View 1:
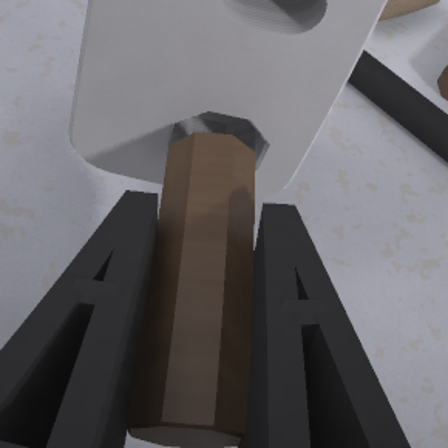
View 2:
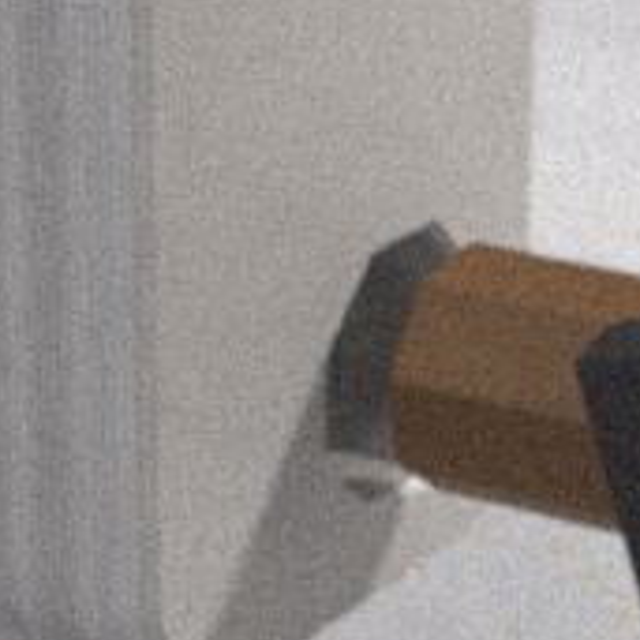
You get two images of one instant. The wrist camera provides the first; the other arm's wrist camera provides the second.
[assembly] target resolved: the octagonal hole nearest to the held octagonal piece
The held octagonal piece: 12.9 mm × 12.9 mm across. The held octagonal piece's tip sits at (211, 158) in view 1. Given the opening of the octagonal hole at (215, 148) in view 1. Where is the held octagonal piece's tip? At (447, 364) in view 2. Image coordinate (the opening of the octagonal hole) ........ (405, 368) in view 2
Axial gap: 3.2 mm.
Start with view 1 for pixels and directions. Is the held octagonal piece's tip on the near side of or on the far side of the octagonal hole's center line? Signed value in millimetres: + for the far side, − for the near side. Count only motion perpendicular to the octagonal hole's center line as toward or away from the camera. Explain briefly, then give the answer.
View 1: tip at (211, 158), octagonal hole at (215, 148)
View 2: tip at (447, 364), octagonal hole at (405, 368)
Let g be the gap along the axis, d the offset away from view 1's camera, and s the offset to the right in view 1
s ≈ -0.5 mm
In view 1 it looks 1.6 mm out along the axis: 0.76 g + 0.65 d = 1.6
In view 2 it looks -0.7 mm across the axis (down is positive): 0.83 d - 0.56 s = -0.7
Solving: g = 3.1 mm, d = -1.2 mm
=> -1.2

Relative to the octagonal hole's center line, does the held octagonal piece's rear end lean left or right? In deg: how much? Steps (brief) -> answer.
Tip at (211, 158)
30 mm back along its center line: (195, 340)
If it were straight, that would be at (192, 338)
The difference has a component of 3.5 px right
At about 8.34 px/mm, that's 3.5 / 8.34 = 0.4 mm
Its rear end leans asin(0.4 / 30) = 1° that way, so its tip points left
=> 1° right

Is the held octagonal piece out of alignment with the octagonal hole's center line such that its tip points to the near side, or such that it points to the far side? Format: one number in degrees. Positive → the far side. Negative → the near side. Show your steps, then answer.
If it were straight, the held octagonal piece would be seen about 50° from end-on
It's seen about 51° from end-on
Its rear end leans 51 - 50 = 1° to the far side, so its tip points to the near side
=> -1
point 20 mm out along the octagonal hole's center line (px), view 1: (205, 256)
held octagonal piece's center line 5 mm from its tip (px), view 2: (528, 382)
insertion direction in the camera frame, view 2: [-0.89, -0.15, 0.43]
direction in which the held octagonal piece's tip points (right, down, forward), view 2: [-0.90, -0.16, 0.41]
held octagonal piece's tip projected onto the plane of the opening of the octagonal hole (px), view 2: (397, 353)
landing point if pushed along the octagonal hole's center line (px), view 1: (212, 142)

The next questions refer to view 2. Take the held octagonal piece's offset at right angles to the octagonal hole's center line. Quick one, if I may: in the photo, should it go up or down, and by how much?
Down, 0.7 mm

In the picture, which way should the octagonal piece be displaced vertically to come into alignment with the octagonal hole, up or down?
Down

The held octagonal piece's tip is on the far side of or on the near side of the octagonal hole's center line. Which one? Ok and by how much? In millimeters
1.1 mm to the near side

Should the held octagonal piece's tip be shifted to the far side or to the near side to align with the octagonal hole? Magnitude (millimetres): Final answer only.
1.1 mm to the far side
